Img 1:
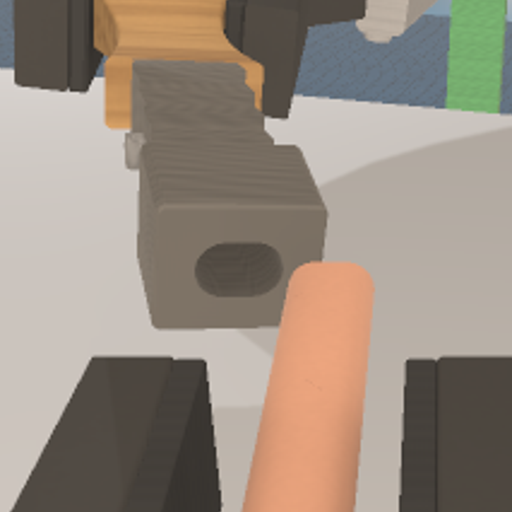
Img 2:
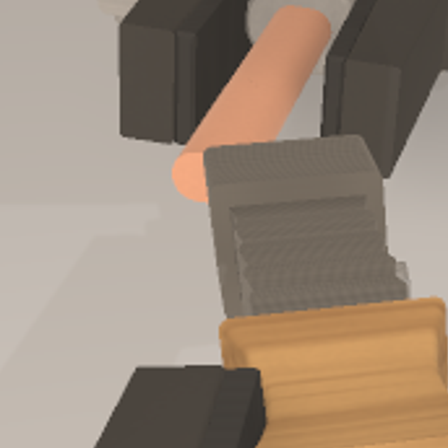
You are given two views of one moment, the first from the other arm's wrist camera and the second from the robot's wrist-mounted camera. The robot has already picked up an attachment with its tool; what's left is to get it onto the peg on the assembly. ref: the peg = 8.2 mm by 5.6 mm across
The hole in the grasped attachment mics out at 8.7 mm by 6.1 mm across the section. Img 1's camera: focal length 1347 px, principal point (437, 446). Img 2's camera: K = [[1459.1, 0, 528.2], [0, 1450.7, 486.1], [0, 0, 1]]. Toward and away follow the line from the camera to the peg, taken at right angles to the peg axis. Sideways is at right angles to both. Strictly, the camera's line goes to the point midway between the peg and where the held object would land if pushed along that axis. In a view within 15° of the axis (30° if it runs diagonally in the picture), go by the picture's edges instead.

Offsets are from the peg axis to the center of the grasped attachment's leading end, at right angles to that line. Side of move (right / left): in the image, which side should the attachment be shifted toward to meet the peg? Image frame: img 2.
Left
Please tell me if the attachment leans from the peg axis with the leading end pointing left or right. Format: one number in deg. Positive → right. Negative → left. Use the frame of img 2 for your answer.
-12
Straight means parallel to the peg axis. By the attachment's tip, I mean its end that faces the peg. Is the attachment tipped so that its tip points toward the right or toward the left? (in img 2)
Its tip points toward the left.
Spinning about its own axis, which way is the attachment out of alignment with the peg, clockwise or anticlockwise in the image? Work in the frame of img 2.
It's out anticlockwise.
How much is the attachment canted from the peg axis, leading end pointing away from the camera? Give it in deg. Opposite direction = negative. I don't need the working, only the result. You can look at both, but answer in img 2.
13
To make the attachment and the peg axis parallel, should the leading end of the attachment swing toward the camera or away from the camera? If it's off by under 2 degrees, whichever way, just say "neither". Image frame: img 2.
toward
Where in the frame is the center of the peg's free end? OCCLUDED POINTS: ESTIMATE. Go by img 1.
(331, 288)
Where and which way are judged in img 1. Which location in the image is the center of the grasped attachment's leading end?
(239, 270)
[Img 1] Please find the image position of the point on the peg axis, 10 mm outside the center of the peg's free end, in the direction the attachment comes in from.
(338, 243)
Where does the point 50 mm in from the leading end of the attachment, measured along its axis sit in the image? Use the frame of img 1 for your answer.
(172, 56)
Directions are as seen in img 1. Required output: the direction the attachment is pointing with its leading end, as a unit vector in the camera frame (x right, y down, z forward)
[0.28, 0.62, -0.73]
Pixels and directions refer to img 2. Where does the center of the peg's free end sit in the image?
(210, 179)
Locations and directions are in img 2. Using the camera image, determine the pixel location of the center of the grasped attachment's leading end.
(289, 204)
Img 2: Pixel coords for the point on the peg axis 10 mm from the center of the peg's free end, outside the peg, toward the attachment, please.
(186, 217)
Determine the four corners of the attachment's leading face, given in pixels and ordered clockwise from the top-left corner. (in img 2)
(201, 146), (363, 132), (372, 259), (217, 274)
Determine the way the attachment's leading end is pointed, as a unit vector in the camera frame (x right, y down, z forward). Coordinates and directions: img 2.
[-0.24, -0.49, 0.84]
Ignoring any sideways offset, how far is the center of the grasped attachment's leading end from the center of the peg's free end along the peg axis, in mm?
3.6 mm
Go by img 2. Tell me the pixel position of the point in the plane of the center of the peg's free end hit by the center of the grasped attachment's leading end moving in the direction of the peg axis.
(296, 191)
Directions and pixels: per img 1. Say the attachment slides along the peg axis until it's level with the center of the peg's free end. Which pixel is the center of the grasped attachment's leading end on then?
(234, 287)
